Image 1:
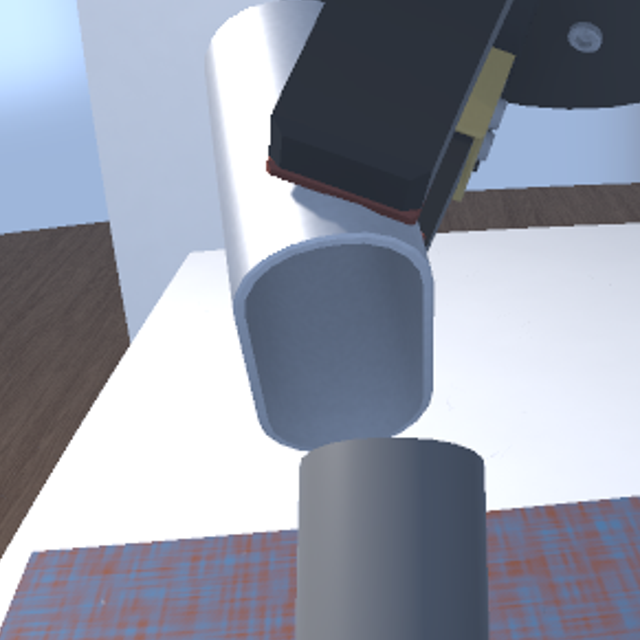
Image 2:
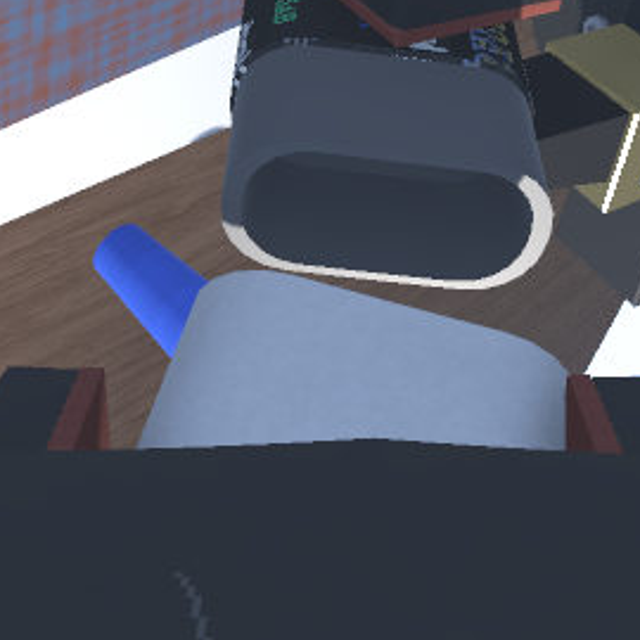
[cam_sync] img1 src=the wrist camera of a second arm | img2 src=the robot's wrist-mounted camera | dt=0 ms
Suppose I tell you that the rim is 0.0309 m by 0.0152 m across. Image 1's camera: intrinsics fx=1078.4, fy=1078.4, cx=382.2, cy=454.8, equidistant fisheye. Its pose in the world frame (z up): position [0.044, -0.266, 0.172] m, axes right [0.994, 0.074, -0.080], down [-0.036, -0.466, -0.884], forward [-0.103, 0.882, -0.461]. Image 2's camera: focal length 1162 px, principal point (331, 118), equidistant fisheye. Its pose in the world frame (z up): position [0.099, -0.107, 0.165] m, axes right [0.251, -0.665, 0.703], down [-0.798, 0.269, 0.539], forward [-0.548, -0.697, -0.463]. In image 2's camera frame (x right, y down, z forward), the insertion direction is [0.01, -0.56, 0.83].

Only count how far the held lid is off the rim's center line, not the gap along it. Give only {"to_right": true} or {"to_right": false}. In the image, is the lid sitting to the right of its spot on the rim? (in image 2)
{"to_right": false}

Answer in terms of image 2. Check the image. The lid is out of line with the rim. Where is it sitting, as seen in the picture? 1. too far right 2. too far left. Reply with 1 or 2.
2

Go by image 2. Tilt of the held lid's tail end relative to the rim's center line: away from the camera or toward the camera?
Away

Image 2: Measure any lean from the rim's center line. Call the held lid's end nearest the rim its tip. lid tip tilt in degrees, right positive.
13

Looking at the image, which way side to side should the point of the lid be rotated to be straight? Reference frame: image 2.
Left

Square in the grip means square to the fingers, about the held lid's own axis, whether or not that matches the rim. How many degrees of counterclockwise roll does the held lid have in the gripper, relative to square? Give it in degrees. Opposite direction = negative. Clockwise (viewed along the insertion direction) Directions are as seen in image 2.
-7

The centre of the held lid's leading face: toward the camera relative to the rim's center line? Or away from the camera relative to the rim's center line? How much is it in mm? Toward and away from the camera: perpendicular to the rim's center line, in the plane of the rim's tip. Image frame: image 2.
Away, 5 mm

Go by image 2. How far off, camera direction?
5 mm too far from the camera.

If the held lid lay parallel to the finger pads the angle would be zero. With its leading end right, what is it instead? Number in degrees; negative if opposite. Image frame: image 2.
+13

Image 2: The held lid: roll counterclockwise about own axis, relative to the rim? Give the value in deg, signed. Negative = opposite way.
-1
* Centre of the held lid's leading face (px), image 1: (340, 358)
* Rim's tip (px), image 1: (391, 497)
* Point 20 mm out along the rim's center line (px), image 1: (390, 298)
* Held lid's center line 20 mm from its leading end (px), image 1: (311, 208)
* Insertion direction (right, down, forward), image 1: [0.00, 0.94, -0.33]
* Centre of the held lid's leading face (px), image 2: (381, 361)
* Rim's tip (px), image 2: (388, 219)
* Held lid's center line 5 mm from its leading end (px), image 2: (368, 409)
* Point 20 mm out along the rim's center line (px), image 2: (395, 378)
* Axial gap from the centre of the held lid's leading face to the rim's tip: 14 mm
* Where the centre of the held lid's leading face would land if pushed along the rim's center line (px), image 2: (377, 257)
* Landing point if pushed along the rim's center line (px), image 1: (338, 498)

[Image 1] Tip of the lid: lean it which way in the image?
Left
